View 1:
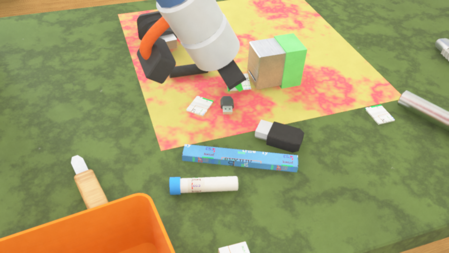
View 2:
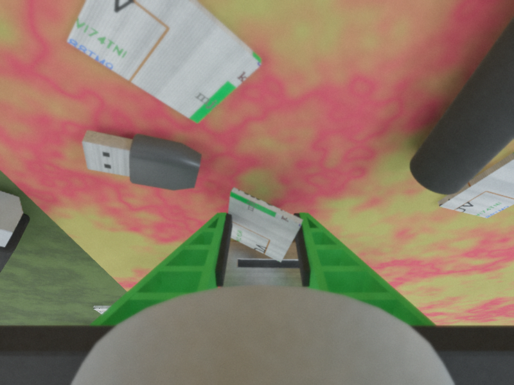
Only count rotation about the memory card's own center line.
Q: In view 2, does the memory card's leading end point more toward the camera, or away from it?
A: Away

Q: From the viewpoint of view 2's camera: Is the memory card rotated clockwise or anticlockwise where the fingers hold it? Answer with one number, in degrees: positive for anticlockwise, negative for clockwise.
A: -25
